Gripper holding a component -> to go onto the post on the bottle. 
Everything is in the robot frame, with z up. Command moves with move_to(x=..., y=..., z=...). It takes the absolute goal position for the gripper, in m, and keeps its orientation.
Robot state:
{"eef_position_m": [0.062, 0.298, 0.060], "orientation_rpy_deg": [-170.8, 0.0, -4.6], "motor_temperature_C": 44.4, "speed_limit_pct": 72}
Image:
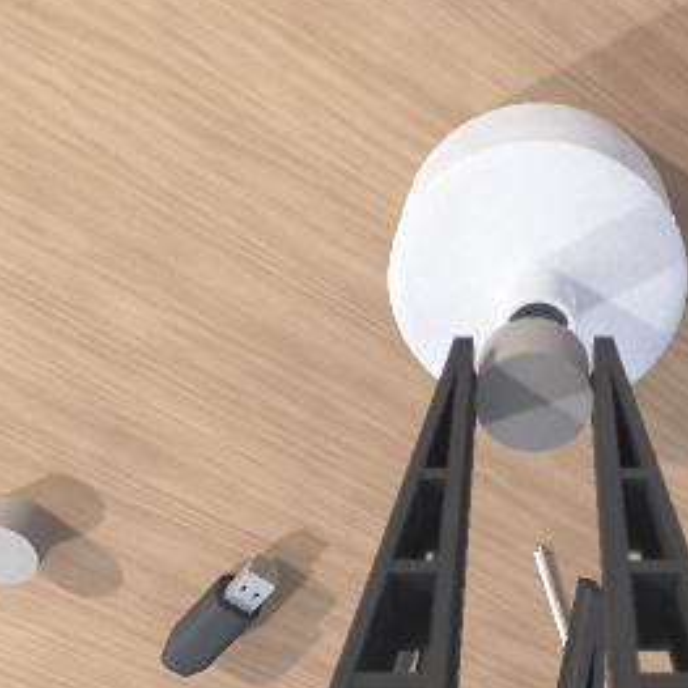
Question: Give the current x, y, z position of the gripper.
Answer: [0.062, 0.298, 0.060]
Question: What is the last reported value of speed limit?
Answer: 72%
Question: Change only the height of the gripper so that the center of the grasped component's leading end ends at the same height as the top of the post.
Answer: move_to(x=0.062, y=0.298, z=0.049)
